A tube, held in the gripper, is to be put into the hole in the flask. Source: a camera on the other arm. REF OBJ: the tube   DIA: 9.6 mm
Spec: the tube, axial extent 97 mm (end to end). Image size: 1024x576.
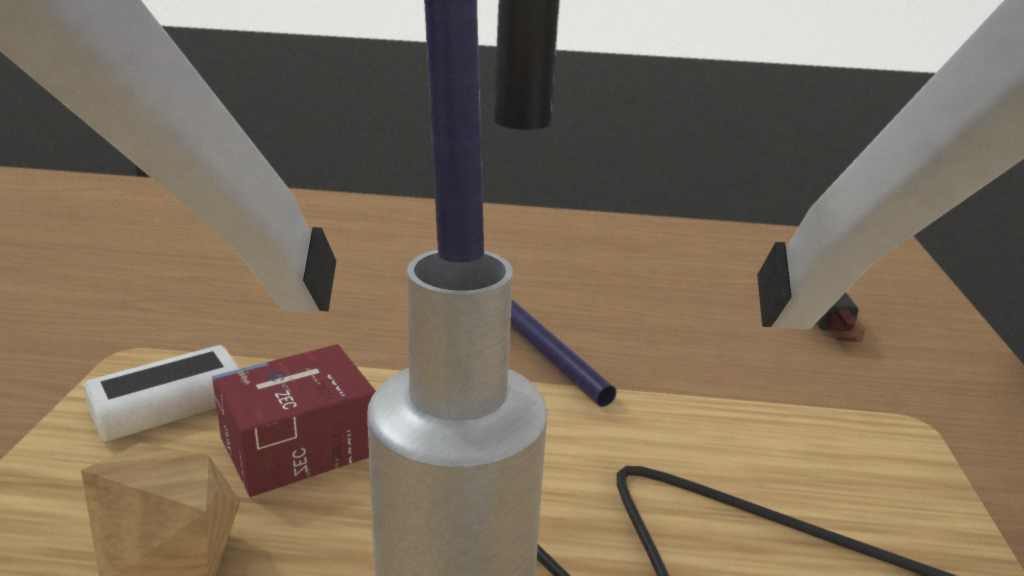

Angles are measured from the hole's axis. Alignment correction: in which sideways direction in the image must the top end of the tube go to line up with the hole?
Right

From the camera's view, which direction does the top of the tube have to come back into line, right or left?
Right

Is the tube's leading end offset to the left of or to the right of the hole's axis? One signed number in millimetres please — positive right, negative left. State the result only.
+0.1

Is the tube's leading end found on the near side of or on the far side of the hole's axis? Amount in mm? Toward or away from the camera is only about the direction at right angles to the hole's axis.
2.0 mm to the near side
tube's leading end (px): (461, 252)
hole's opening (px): (460, 269)
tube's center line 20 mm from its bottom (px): (457, 159)
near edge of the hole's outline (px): (459, 290)
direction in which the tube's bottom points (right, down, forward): [0.01, 0.90, 0.43]
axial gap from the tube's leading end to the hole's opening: 4.8 mm
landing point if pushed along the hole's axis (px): (460, 273)
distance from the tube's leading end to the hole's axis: 2.1 mm
